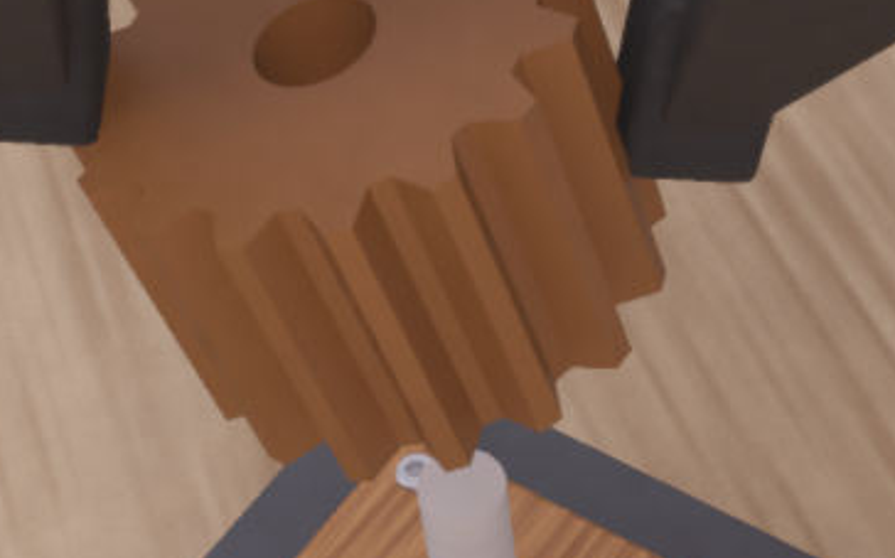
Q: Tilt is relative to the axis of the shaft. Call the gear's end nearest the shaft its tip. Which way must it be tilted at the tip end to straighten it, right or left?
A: left

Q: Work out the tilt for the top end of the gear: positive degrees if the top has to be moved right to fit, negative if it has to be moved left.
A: +11.8°

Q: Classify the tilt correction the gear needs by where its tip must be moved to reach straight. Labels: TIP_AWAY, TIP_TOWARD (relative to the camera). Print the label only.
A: TIP_AWAY

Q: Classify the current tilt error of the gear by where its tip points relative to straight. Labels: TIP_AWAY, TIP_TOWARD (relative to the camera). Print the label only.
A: TIP_TOWARD
